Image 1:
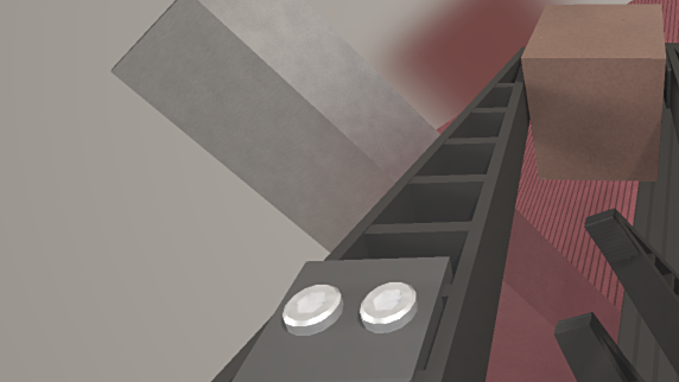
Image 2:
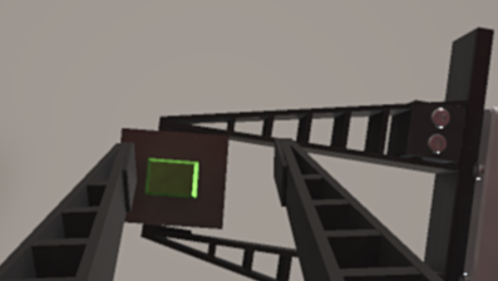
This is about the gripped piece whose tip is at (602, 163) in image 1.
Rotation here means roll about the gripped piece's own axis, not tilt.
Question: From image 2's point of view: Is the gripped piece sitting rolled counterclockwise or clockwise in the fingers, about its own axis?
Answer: Counterclockwise
